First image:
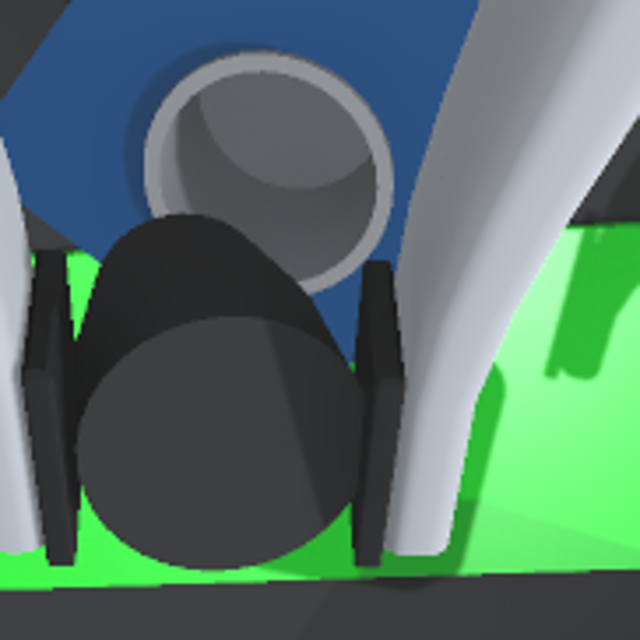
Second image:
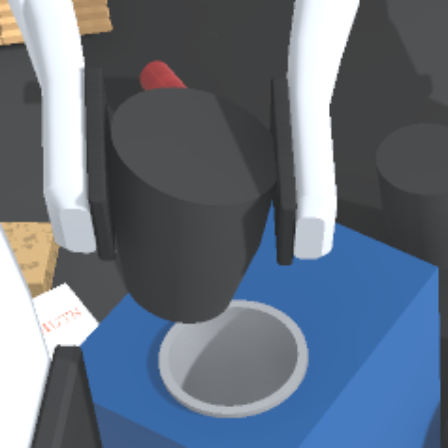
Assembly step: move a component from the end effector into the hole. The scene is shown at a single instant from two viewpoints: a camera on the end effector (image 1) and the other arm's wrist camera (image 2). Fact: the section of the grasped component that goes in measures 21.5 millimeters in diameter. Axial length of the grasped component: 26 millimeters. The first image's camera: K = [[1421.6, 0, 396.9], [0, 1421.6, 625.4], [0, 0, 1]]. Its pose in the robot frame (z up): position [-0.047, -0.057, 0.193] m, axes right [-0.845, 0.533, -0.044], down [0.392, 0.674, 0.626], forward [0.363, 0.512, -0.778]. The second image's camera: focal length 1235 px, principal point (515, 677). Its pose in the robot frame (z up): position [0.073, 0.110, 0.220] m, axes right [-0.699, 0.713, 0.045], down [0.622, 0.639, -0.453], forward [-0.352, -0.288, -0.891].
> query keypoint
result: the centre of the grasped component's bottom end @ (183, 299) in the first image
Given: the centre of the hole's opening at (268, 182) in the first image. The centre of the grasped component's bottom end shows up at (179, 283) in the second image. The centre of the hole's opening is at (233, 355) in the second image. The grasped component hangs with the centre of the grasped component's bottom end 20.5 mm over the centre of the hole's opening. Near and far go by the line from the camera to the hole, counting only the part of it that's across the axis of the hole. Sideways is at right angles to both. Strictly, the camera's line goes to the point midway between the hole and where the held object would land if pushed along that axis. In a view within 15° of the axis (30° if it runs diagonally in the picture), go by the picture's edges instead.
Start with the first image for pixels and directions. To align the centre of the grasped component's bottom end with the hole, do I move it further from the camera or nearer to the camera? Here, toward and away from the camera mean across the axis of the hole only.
nearer

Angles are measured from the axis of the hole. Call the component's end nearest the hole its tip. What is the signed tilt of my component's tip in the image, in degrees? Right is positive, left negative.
-16°

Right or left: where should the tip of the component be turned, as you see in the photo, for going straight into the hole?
right
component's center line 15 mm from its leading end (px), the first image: (207, 381)
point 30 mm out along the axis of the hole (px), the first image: (227, 320)
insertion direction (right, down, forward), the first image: [0.04, -0.63, 0.78]
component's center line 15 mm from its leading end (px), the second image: (189, 207)
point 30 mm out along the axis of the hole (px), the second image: (201, 217)
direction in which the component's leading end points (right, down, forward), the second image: [-0.32, 0.47, 0.82]
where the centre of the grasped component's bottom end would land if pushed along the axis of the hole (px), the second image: (203, 372)
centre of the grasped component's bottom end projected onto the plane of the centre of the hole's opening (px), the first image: (216, 208)

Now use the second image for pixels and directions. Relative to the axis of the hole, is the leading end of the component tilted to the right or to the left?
left
